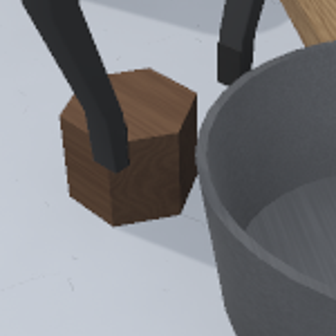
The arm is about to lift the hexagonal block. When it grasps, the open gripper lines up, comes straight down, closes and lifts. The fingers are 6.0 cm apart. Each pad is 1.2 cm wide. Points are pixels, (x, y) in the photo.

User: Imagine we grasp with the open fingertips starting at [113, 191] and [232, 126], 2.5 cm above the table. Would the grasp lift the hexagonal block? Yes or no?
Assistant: No
